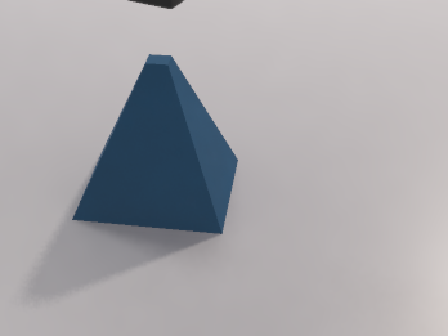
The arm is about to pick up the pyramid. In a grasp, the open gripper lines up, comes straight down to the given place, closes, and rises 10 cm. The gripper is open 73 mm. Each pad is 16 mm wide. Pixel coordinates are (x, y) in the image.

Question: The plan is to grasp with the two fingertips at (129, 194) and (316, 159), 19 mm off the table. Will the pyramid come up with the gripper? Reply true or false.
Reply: false
